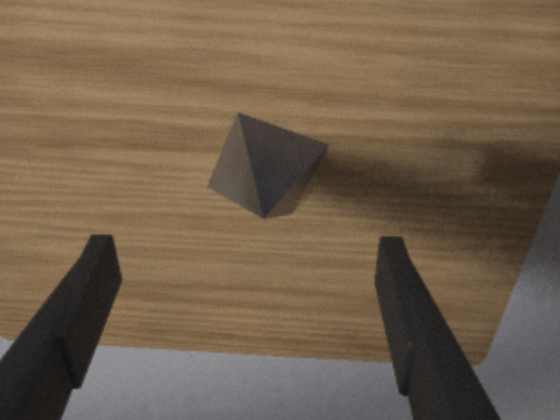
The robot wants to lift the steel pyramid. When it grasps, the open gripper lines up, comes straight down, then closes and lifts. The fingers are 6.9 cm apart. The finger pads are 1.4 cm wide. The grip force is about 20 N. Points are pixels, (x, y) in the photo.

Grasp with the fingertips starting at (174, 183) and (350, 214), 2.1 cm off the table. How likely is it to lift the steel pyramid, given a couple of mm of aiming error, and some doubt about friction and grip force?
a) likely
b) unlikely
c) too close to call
c
